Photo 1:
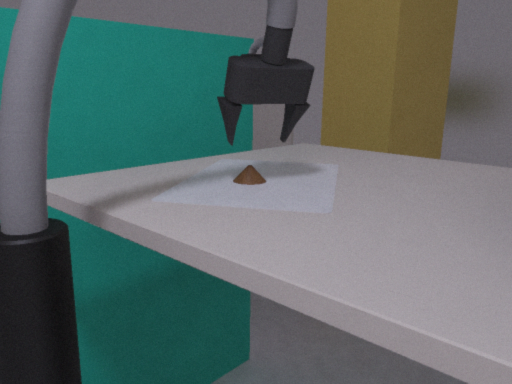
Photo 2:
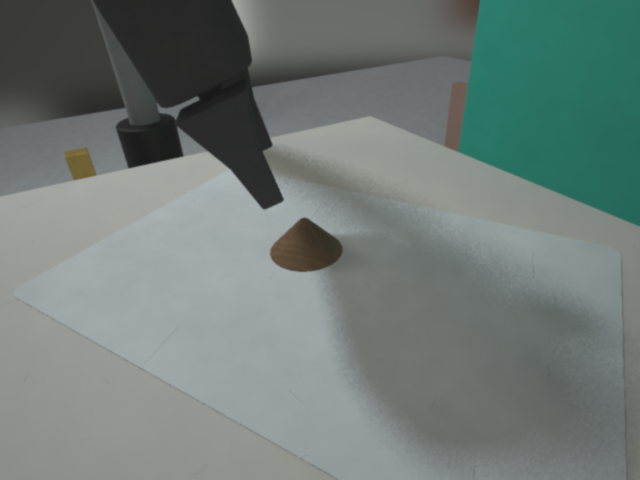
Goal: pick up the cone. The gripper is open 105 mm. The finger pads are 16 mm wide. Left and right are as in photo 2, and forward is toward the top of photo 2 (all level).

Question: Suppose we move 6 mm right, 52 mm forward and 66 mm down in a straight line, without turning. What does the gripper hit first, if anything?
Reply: The cone
